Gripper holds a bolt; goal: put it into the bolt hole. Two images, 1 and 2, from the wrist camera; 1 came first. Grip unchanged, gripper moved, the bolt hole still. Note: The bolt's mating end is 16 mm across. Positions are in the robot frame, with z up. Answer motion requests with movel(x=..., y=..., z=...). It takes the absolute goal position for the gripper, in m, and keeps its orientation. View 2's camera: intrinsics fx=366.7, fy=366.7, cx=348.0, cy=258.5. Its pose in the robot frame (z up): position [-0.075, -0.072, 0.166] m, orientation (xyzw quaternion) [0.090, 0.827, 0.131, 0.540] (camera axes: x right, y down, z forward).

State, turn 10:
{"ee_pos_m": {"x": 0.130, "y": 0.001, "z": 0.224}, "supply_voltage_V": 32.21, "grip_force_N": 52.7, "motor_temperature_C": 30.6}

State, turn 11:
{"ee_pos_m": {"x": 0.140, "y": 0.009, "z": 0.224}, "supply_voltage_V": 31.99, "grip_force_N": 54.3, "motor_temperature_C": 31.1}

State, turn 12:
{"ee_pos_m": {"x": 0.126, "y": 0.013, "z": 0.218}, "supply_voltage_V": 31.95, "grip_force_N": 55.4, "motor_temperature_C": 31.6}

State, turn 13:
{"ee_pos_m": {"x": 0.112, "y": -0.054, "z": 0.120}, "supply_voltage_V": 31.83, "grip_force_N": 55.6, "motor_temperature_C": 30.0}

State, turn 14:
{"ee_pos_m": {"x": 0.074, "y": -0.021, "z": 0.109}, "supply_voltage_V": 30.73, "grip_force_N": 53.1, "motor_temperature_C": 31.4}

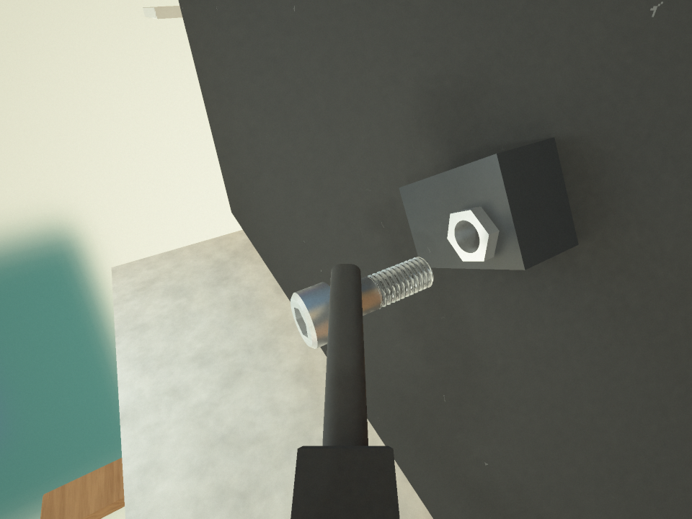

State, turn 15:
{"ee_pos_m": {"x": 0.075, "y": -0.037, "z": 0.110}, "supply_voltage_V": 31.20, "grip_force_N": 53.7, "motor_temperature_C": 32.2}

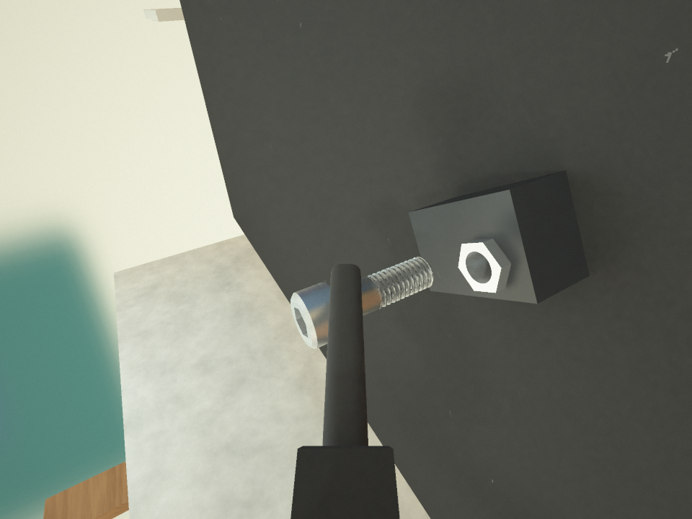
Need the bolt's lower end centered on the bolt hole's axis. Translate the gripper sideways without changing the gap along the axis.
movel(x=0.067, y=-0.031, z=0.110)
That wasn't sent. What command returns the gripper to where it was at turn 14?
movel(x=0.074, y=-0.021, z=0.109)
